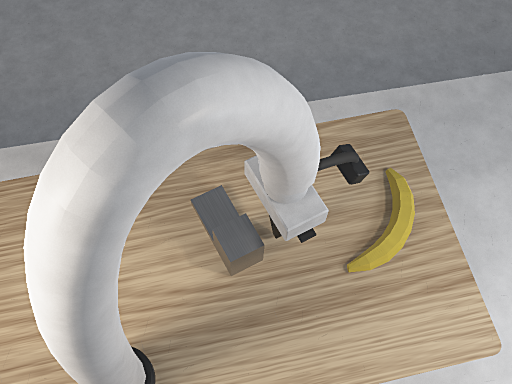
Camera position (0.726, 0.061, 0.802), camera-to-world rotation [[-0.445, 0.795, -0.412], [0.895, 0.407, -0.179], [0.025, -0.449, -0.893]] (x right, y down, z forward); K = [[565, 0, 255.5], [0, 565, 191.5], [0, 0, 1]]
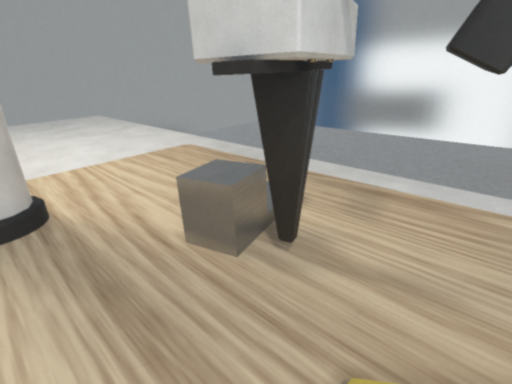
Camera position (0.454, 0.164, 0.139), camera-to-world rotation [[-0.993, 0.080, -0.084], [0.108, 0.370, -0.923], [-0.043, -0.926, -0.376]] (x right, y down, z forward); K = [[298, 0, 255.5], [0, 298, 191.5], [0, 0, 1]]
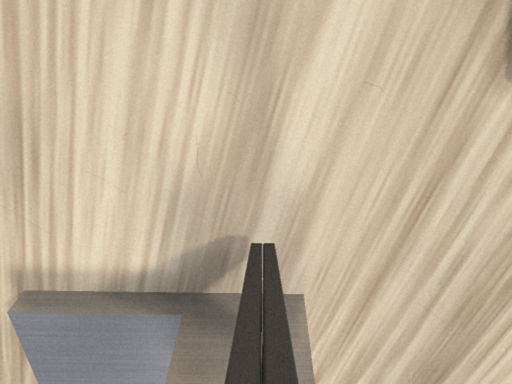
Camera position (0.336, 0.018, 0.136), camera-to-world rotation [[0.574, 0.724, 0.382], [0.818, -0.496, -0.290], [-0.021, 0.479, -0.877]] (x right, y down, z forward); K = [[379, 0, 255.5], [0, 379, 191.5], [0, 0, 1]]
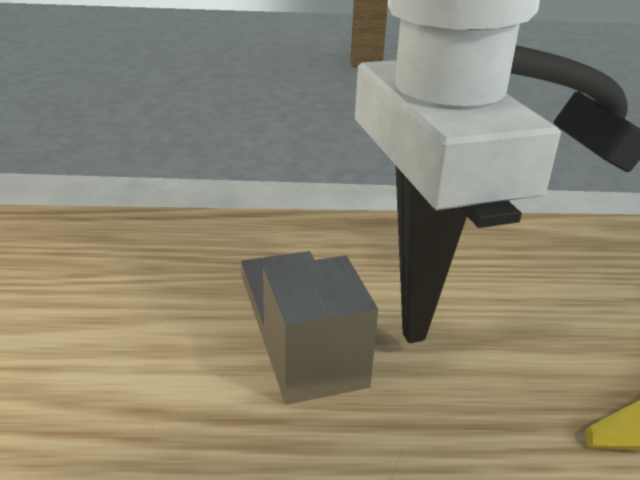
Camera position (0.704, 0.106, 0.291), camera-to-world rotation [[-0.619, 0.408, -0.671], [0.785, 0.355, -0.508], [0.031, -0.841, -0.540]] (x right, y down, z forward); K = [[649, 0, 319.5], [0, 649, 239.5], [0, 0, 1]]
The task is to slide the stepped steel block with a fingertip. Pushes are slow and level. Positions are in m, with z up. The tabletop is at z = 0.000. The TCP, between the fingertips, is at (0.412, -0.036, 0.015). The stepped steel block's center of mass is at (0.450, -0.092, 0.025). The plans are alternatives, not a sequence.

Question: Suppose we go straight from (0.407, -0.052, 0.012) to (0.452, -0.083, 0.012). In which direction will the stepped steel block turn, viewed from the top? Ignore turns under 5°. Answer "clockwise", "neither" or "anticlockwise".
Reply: clockwise

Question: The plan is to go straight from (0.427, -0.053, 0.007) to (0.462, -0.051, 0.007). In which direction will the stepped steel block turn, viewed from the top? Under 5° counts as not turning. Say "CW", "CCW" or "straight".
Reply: CW

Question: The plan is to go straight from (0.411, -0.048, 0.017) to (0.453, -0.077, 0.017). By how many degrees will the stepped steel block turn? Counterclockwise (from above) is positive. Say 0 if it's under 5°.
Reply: -16

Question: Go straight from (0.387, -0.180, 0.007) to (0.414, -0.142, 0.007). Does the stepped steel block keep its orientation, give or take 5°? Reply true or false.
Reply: true

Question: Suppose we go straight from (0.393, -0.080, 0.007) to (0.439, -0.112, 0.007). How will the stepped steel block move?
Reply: It slides, and turns counterclockwise by about 30° (seen from above).

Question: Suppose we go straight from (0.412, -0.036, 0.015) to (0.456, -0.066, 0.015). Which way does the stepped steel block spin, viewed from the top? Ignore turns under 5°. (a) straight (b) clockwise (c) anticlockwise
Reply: b
